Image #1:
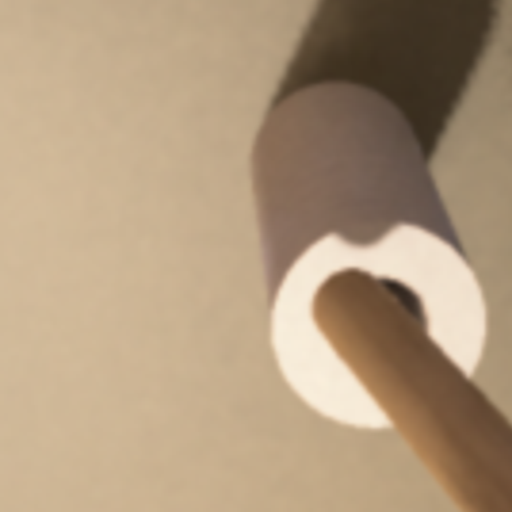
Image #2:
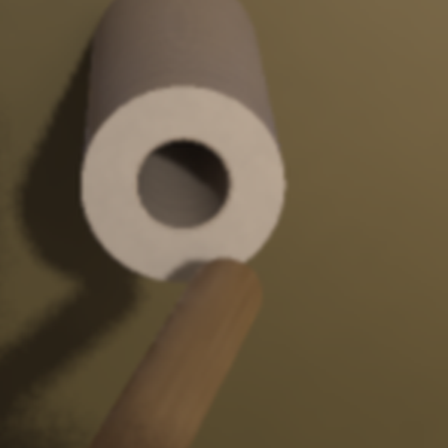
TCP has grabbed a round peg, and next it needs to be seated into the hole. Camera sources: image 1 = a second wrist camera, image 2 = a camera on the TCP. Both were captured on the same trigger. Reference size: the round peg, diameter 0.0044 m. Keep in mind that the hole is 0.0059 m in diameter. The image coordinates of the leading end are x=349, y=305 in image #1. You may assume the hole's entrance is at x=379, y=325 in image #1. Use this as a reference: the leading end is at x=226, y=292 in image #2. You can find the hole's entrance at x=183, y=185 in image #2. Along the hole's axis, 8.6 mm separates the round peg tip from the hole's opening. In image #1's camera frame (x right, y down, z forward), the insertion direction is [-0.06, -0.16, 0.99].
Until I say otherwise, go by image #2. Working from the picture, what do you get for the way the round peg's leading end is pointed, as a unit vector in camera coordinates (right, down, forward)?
[0.19, -0.19, 0.96]
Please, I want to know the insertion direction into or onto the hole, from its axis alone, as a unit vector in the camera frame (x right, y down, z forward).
[-0.01, -0.21, 0.98]
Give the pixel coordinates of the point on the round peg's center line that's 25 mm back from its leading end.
x=142, y=441
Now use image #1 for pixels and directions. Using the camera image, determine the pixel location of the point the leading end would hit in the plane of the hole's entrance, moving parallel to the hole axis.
x=337, y=259
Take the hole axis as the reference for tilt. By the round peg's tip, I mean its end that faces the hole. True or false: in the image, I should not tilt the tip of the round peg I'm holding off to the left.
True
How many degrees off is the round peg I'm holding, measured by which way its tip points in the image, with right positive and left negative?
-11°
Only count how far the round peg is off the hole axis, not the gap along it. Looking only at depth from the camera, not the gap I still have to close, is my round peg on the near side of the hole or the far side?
It's on the near side.
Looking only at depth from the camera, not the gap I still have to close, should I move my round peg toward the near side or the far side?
Toward the far side.
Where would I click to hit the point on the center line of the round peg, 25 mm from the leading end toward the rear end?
x=501, y=484
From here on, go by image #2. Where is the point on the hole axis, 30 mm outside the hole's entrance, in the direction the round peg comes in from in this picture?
x=193, y=348
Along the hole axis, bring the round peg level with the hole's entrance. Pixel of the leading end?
x=221, y=249
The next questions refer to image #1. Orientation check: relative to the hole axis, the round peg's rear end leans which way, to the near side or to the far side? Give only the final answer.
far side
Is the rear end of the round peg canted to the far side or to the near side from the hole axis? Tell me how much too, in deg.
far side, 4°
